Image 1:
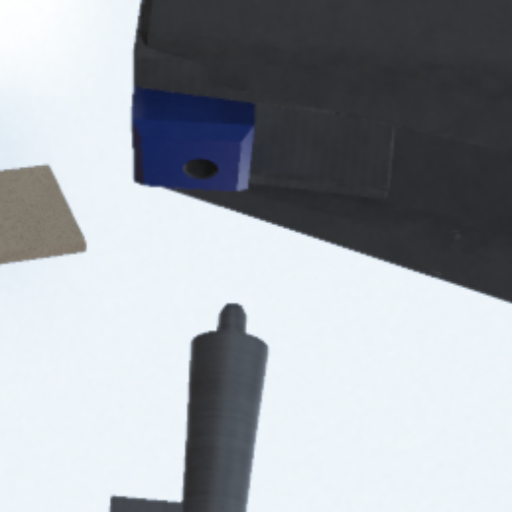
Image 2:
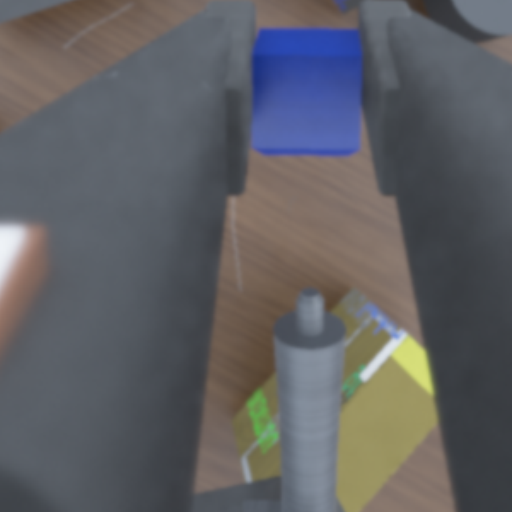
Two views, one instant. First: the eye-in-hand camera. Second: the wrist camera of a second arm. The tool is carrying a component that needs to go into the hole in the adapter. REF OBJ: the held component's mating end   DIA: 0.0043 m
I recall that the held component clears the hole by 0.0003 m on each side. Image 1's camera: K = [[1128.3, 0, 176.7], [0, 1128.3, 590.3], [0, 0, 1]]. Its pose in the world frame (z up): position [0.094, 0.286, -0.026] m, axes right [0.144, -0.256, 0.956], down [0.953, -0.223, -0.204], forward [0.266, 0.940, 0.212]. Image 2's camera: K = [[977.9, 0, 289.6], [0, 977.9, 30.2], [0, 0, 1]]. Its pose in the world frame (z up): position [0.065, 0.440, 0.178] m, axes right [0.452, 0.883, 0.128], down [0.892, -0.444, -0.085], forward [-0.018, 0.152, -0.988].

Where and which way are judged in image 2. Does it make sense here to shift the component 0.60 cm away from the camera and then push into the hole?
No. Swing the component's tail end 2° towards the camera, pivoting on its leading end. Then make that move, and slide it straight in.
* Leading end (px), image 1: (233, 307)
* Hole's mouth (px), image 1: (200, 169)
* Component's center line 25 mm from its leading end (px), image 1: (217, 470)
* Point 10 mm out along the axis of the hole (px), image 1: (197, 229)
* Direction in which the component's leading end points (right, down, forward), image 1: [0.10, -0.97, 0.21]
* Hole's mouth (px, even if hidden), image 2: (312, 142)
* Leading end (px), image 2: (309, 292)
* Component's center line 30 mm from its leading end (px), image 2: (309, 457)
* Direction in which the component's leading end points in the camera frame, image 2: [0.00, -0.97, -0.26]
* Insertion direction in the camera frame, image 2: [0.00, -0.98, -0.22]
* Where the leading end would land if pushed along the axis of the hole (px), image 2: (310, 156)
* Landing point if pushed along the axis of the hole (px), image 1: (240, 170)

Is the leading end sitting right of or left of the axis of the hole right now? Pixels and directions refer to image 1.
Right

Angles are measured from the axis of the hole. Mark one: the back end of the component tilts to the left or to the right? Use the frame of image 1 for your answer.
left

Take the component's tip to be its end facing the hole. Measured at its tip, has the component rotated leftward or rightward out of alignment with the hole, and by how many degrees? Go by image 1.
Rightward, 2°
